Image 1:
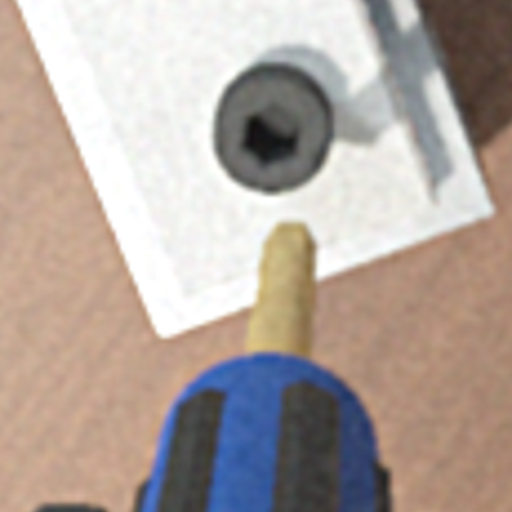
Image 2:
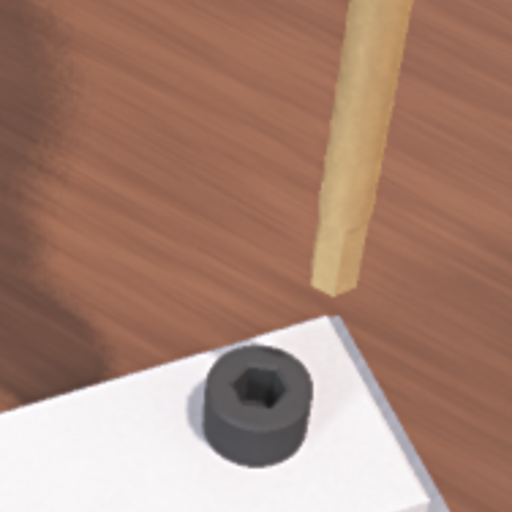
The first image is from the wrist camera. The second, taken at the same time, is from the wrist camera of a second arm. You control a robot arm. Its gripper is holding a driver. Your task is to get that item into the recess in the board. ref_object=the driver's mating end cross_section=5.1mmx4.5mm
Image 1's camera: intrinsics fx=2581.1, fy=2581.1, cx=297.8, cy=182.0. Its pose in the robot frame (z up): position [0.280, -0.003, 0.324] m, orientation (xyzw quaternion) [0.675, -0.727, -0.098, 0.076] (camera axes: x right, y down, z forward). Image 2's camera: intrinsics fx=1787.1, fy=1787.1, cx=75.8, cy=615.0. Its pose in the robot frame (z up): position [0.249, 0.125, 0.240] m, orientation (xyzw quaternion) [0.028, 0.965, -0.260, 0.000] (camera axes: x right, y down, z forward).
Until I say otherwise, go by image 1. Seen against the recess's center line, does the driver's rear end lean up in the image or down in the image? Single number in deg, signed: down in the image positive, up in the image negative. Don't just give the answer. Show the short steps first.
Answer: Tip at (290, 243)
50 mm back along its center line: (270, 436)
If it were straight, that would be at (273, 434)
The difference has a component of 2.6 px down in the image
At about 13.4 px/mm, that's 2.6 / 13.4 = 0.2 mm
Its rear end leans asin(0.2 / 50) = 0° that way
Answer: 0

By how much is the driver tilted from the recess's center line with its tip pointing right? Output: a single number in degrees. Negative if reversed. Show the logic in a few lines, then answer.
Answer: Tip at (290, 243)
50 mm back along its center line: (270, 436)
If it were straight, that would be at (273, 434)
The difference has a component of 2.3 px left
At about 14.17 px/mm, that's 2.3 / 14.17 = 0.2 mm
Its rear end leans asin(0.2 / 50) = 0° that way
Answer: 0

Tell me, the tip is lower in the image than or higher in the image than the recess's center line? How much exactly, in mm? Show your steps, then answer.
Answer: Tip at (290, 243), recess at (271, 136)
Gap along the axis ≈ 14.7 mm
Pushed straight in, it lands at (293, 202)
Its miss has a component of 65.1 px down in the image
Scale that way ≈ 10.26 px/mm
Offset = 65.1 / 10.26 = 6.3 mm
Answer: 6.3 mm lower

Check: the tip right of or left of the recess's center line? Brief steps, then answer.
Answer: Tip at (290, 243), recess at (271, 136)
Gap along the axis ≈ 14.7 mm
Pushed straight in, it lands at (293, 202)
Its miss has a component of 22.2 px right
Scale that way ≈ 10.57 px/mm
Offset = 22.2 / 10.57 = 2.1 mm
Answer: Right

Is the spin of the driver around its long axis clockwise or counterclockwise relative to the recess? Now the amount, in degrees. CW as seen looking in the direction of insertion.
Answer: 24° clockwise
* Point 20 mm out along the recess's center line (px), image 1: (264, 189)
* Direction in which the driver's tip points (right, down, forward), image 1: [0.02, -0.25, 0.97]
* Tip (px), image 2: (333, 278)
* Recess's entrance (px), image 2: (259, 385)
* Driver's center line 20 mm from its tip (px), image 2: (358, 132)
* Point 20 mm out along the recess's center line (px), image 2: (274, 258)
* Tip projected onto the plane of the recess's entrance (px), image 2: (318, 370)

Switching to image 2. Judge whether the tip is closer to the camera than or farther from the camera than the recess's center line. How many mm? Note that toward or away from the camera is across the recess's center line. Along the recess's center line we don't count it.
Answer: 3.0 mm farther

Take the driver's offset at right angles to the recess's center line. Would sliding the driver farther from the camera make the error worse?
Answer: Yes
